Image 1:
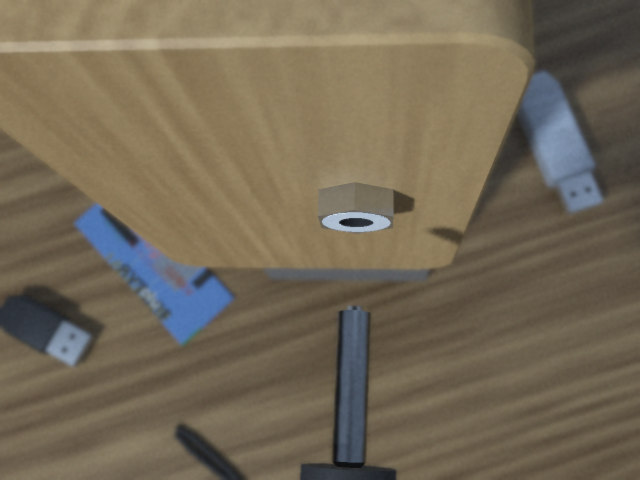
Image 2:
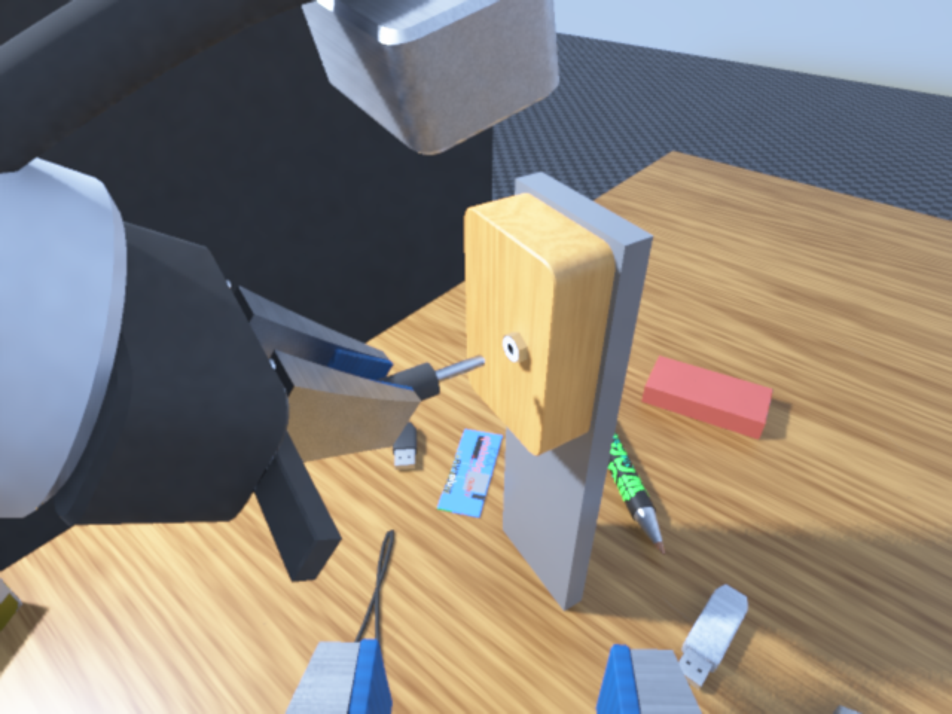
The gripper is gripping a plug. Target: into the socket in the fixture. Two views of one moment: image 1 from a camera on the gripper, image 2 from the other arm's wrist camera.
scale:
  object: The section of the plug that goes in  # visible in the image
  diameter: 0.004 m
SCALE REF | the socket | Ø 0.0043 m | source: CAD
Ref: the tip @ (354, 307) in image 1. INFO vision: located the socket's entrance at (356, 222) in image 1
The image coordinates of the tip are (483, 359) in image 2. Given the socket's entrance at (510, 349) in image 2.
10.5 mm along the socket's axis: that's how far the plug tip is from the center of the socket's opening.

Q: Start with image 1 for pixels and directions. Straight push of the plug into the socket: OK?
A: Yes. It's lined up and straight, so guide it straight in.
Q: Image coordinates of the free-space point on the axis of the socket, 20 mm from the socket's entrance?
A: (353, 389)
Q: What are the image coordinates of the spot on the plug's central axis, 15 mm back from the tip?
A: (349, 439)
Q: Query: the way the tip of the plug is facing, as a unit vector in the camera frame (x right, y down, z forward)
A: [0.05, -0.97, 0.25]
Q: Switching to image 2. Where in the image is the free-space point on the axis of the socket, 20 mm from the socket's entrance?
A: (457, 369)
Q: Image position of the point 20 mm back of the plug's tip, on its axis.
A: (426, 380)
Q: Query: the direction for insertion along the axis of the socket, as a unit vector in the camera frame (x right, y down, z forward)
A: [0.86, -0.33, 0.40]
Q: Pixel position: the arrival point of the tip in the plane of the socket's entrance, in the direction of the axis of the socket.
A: (510, 349)
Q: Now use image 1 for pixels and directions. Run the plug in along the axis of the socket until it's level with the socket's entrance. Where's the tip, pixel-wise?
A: (356, 222)
